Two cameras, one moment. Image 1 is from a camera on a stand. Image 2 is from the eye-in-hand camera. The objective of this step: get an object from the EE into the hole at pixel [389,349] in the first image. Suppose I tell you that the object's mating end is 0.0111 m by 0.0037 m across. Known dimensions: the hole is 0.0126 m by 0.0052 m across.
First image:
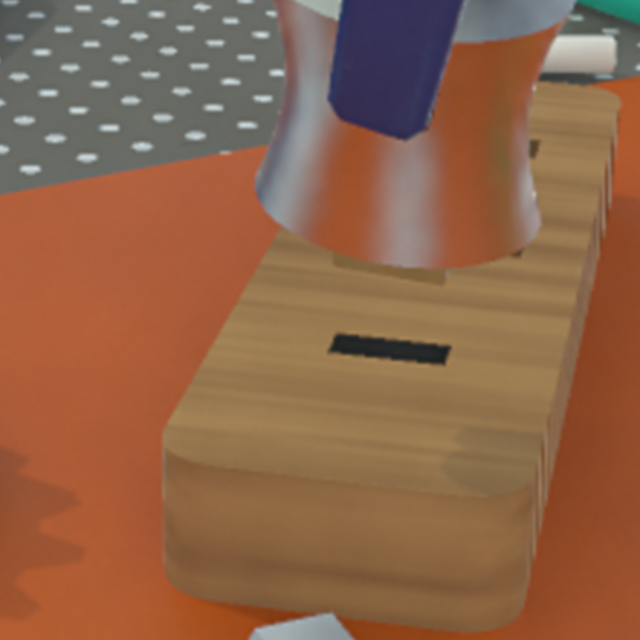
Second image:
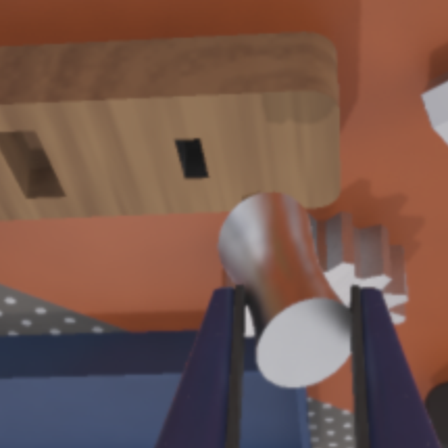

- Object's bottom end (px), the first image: (391, 264)
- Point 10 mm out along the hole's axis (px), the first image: (394, 260)
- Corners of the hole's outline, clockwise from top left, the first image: (336, 332), (452, 345), (445, 366), (326, 352)
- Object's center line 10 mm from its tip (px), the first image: (399, 182)
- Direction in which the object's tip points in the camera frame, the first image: [-0.07, 0.61, 0.79]
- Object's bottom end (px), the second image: (253, 212)
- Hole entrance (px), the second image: (192, 159)
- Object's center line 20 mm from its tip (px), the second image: (285, 291)
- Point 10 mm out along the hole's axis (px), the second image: (189, 199)
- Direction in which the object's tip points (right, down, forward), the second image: [-0.32, -0.78, 0.54]
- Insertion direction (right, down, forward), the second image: [-0.01, -0.87, 0.49]
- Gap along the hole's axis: 15 mm
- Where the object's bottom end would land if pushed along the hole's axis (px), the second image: (254, 151)
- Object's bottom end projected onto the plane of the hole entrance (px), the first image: (385, 403)
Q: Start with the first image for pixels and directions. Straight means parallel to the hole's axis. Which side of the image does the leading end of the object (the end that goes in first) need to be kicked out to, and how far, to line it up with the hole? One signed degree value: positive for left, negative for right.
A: -1.9°
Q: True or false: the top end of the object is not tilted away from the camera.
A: True
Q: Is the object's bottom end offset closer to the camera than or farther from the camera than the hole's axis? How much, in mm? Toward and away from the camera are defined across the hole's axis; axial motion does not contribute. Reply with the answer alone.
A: 13 mm closer
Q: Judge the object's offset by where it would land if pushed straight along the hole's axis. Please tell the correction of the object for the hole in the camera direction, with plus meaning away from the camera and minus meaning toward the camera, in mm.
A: +13 mm
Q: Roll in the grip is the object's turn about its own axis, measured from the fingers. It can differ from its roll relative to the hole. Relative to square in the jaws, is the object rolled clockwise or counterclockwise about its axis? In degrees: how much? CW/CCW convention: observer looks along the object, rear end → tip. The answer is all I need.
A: 4.1° counterclockwise
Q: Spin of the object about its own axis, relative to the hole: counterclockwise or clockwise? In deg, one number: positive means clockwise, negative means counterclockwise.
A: 0.0
